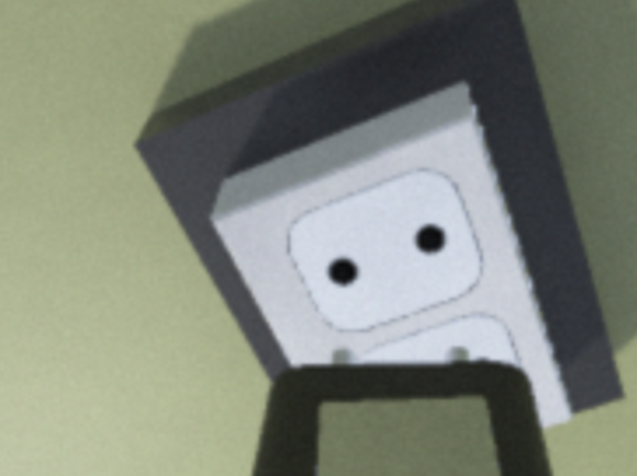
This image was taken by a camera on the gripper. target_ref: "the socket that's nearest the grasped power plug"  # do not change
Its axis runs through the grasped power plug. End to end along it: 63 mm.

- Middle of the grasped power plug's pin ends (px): [400, 356]
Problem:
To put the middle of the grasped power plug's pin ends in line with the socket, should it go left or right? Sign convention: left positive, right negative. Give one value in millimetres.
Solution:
2.0
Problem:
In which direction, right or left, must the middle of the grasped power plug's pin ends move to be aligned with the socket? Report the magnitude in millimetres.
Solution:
2.0 mm left
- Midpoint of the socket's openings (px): [386, 255]
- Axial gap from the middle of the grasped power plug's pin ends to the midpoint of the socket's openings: 39.1 mm
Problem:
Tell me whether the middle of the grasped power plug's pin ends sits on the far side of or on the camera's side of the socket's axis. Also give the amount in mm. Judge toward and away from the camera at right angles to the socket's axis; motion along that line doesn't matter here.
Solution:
0.8 mm to the camera's side
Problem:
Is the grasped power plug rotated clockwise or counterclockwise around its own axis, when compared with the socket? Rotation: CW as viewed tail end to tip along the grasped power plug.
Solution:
Clockwise
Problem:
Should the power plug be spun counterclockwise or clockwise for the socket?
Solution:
Counterclockwise
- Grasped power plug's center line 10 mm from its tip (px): [400, 388]
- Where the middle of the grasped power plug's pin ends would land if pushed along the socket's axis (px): [396, 252]
